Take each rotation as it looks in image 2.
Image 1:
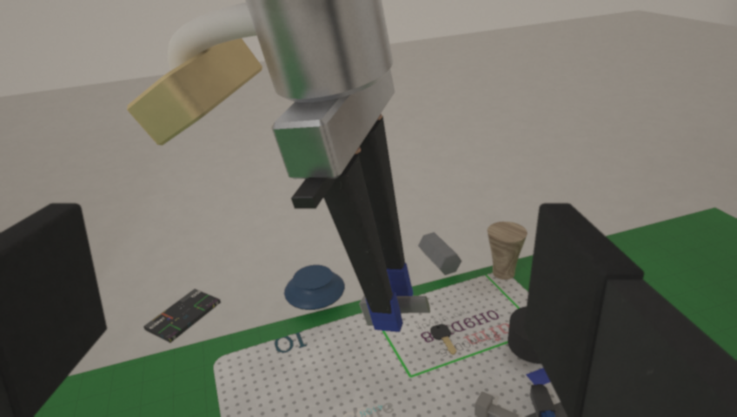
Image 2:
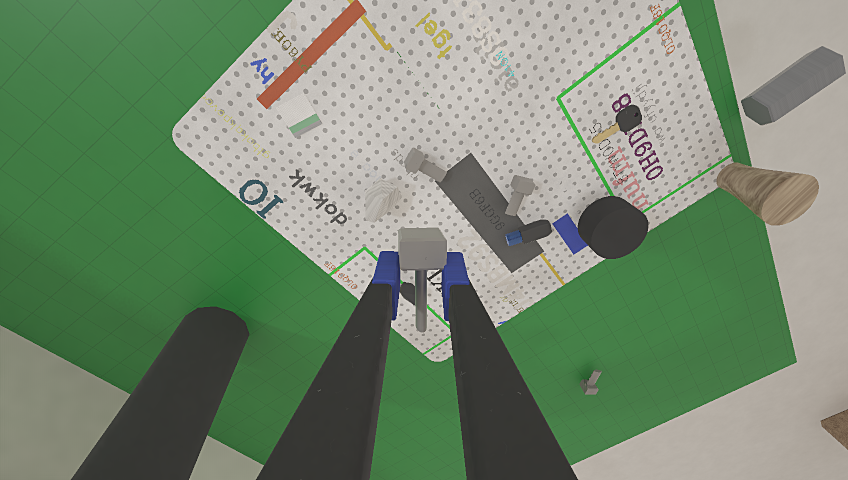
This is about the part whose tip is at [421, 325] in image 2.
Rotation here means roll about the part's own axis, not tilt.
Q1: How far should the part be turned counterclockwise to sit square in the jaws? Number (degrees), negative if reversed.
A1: -6
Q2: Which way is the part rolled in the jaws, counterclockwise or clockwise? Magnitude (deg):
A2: 6° counterclockwise
